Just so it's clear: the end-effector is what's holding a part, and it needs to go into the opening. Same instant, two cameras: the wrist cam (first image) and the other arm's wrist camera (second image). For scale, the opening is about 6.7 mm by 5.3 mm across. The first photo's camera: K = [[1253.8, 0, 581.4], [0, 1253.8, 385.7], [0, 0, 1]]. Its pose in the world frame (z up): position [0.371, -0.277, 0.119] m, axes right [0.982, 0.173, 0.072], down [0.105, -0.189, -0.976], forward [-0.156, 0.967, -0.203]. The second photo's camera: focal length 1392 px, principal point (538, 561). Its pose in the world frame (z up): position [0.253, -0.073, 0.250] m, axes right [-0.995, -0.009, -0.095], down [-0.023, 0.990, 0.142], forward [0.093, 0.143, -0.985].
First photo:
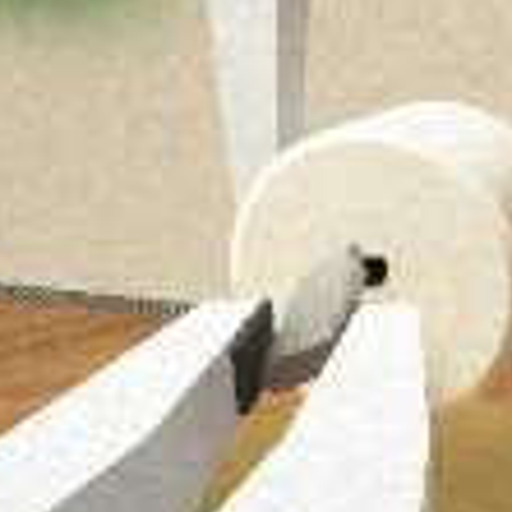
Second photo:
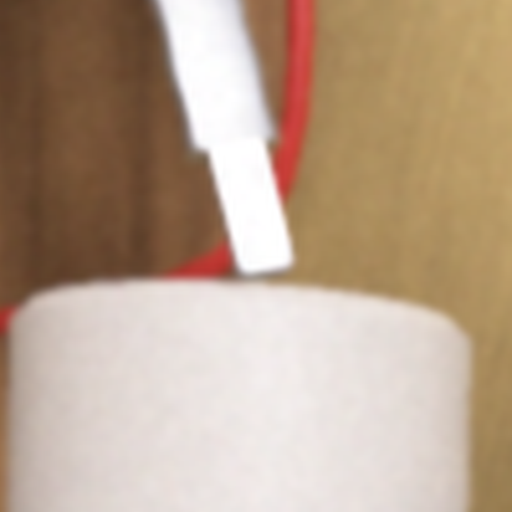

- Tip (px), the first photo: (340, 255)
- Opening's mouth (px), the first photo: (368, 268)
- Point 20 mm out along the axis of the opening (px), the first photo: (323, 298)
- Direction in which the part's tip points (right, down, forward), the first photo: [-0.09, -0.35, 0.93]
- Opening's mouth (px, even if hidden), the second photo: (244, 316)
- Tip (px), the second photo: (265, 272)
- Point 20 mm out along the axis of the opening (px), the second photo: (248, 140)
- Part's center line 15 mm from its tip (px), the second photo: (232, 143)
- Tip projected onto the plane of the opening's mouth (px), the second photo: (264, 312)
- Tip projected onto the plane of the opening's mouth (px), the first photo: (350, 249)
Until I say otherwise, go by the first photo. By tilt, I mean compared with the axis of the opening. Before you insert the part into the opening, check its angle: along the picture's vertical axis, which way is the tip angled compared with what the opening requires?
Up
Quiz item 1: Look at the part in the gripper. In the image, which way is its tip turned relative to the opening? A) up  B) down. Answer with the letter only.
A
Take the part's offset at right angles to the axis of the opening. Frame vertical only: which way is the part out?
Toward the top
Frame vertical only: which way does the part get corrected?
Toward the bottom
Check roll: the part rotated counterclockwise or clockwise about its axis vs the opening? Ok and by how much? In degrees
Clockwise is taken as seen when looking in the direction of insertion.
Can't tell exactly from this view: probably between 3 degrees counterclockwise and 32 degrees counterclockwise. I'd look again from closer, or from another side.
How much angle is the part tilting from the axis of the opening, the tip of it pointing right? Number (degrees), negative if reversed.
-16
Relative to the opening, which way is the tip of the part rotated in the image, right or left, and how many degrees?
Left, 16 degrees
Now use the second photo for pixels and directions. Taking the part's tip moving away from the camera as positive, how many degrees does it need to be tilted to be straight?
6°
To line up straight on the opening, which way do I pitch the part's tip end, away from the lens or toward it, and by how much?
Away from the lens, 6°
